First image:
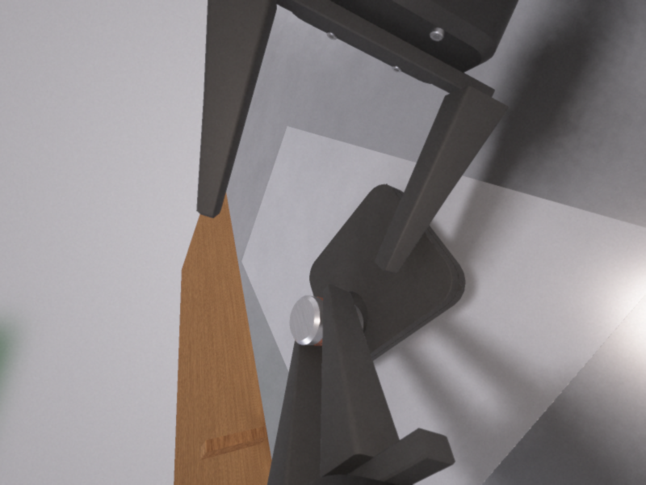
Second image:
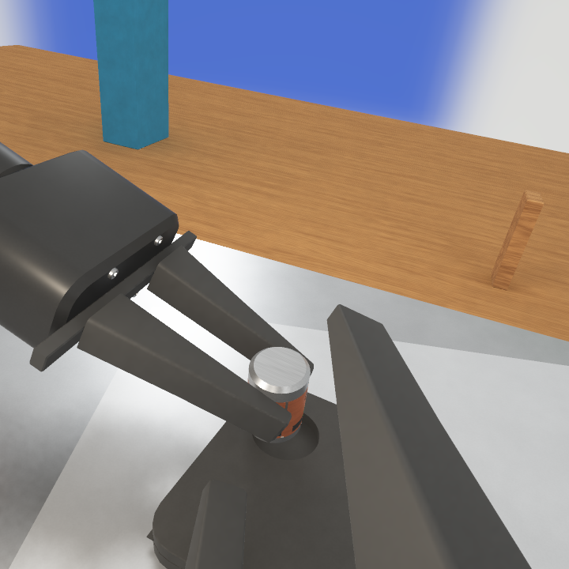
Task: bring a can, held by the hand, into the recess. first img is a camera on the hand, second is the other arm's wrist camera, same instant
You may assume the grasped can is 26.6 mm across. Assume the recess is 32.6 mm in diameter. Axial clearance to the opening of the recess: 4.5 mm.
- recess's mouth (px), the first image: (350, 316)
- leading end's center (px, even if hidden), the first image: (349, 324)
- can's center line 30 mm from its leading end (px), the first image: (313, 320)
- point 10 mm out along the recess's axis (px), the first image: (338, 315)
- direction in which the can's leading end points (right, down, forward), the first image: [0.74, 0.27, 0.61]
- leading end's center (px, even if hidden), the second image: (273, 421)
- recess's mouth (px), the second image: (285, 432)
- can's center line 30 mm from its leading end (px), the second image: (278, 379)
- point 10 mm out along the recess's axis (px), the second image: (288, 417)
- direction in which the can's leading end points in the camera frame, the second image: [-0.08, 0.77, 0.63]
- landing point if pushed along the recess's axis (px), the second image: (272, 427)
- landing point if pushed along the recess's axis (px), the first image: (354, 324)
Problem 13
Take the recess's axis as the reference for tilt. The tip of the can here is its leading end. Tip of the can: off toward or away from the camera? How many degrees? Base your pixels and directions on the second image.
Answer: Away, 7.3°
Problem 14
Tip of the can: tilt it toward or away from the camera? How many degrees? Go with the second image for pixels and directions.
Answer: Toward, 7.3°
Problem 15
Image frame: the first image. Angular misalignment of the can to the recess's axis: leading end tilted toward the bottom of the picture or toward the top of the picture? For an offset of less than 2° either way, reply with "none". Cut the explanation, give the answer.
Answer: down
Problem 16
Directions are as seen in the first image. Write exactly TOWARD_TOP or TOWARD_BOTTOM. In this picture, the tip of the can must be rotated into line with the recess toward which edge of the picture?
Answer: TOWARD_TOP
